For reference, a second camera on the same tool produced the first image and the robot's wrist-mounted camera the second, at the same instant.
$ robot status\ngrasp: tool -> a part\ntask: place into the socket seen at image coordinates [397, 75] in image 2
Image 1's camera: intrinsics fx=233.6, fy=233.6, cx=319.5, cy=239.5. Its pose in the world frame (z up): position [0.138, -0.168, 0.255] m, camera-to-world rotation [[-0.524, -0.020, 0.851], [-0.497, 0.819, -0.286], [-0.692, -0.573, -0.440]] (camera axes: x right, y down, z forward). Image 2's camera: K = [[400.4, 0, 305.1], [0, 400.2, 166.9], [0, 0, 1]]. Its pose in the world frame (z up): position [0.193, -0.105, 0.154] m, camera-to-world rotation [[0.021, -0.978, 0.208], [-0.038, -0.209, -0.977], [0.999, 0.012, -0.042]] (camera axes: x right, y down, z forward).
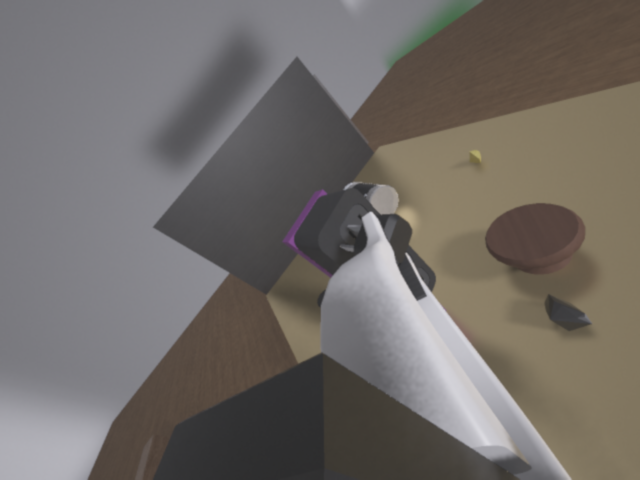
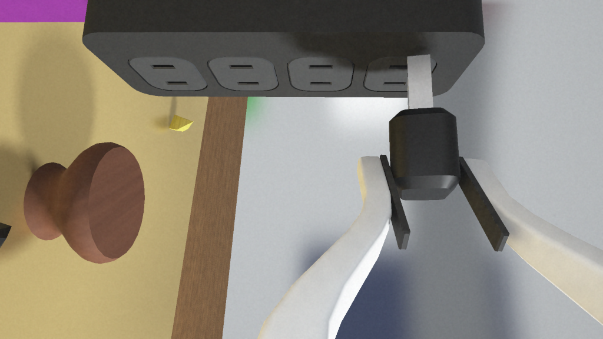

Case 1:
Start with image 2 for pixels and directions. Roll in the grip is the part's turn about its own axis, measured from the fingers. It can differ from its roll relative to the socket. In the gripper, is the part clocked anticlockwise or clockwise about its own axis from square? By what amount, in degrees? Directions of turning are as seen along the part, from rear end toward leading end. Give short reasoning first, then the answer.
Across its leading end, its midline runs from (406, 67) to (428, 65)
Square in the fingers, that would run from (407, 65) to (428, 66)
So it's rolled about 15° anticlockwise
Final answer: 15 deg anticlockwise
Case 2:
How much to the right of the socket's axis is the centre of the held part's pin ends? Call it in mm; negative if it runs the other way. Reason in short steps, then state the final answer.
Leading end at (417, 66), socket at (397, 75)
Gap along the axis ≈ 2.1 mm
Pushed straight in, it lands at (417, 59)
Its miss has a component of 20.2 px to the right
Scale that way ≈ 3.26 px/mm
Offset = 20.2 / 3.26 = 6.2 mm
Final answer: +6.2
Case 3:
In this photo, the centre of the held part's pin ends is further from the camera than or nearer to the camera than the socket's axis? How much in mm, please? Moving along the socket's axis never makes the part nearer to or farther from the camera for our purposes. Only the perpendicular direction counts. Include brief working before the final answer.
Image 2: leading end at (417, 66), socket at (397, 75)
Image 1: leading end at (347, 237), socket at (357, 226)
Let g be the gap along the axis, d the offset away from image 2's camera, and s the offset to the right in image 2
s ≈ 6.2 mm
In image 2 it looks -2.4 mm out along the axis: 0.91 g + 0.41 d - 0.01 s = -2.4
In image 1 it looks 6.4 mm across the axis (down is positive): -0.9 d - 0.44 s = 6.4
Solving: g = 2.0 mm, d = -10.1 mm
Final answer: 10.1 mm nearer
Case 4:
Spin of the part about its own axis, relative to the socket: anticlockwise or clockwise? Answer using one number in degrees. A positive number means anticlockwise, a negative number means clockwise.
+11
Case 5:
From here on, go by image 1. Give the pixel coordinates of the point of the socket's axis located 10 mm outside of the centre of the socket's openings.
(368, 226)
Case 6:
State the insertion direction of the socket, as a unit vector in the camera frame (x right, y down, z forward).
[-0.52, -0.02, 0.85]
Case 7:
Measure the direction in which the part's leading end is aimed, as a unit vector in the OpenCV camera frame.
[-0.51, -0.05, 0.86]
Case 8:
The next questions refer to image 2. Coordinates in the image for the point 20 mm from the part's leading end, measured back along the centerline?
(420, 128)
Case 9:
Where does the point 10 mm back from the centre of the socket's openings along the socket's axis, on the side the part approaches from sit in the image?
(398, 104)
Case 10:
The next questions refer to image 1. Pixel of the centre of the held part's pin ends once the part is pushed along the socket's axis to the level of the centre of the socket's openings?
(345, 237)
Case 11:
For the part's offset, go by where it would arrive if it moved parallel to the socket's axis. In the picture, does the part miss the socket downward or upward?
It misses downward in the picture.
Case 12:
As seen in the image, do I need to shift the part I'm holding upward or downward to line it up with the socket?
upward
